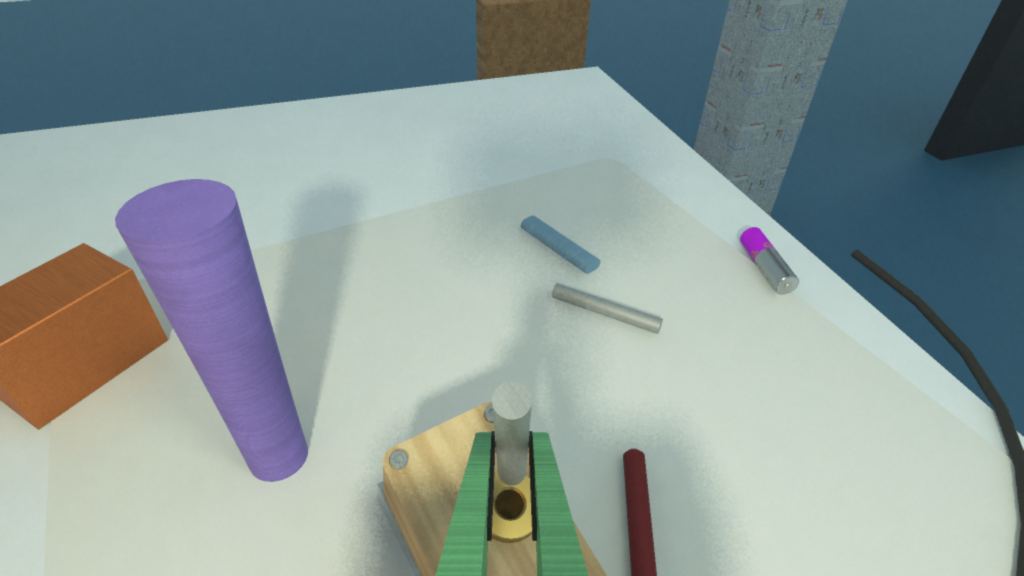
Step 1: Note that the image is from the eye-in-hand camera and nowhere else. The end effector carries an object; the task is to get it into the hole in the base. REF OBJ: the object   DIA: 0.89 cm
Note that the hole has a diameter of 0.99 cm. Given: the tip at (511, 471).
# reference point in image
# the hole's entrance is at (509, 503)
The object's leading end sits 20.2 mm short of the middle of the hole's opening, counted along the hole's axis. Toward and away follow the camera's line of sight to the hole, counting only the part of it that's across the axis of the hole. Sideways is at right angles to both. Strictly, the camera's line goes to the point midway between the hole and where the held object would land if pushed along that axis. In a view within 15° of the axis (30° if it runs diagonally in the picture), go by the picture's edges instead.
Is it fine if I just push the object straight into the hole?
No. Tilt the object's tail end 5.5° right and 9.0° farther from the camera, pivoting on its tip. Move the object 3.7 mm right and 2.4 mm closer to the camera. Then guide it straight in.
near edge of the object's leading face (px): (506, 484)
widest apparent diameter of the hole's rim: 30 px
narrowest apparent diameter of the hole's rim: 28 px
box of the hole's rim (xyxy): [495, 488, 524, 518]
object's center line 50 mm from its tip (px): (511, 419)
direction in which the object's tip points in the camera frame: [0.00, 0.51, 0.86]
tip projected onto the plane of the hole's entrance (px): (502, 491)
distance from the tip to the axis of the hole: 4.4 mm
